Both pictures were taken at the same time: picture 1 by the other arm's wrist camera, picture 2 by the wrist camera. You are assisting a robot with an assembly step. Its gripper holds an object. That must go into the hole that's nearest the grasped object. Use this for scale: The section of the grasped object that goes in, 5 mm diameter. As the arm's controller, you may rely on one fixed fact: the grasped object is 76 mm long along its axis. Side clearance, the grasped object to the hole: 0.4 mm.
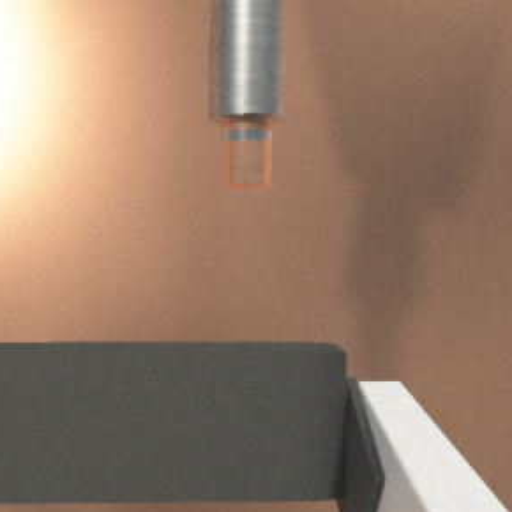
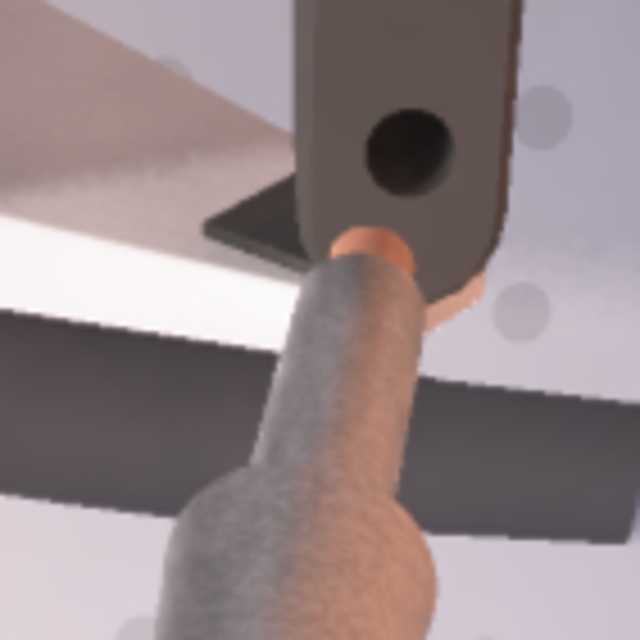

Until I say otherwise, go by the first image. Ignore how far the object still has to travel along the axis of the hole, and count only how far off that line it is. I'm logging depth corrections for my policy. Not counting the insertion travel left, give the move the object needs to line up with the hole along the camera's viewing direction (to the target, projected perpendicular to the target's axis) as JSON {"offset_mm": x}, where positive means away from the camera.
{"offset_mm": 3}
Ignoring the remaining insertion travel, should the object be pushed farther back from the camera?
Yes.
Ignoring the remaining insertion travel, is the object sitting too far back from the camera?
No.
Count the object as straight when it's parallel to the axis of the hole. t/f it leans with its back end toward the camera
true
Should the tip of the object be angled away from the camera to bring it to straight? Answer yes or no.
no
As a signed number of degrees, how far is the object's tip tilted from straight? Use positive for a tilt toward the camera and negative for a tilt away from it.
-8°
